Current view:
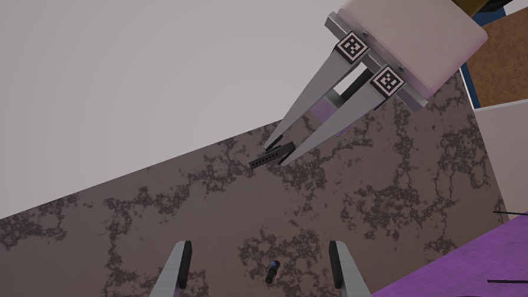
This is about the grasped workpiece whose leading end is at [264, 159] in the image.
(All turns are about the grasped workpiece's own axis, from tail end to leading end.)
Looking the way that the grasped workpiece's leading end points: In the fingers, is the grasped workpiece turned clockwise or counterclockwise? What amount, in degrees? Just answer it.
counterclockwise, 20°
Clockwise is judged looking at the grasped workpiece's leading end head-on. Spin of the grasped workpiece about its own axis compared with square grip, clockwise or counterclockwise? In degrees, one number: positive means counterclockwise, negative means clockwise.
-20
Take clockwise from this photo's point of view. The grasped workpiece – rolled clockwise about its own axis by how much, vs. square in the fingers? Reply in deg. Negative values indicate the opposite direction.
20
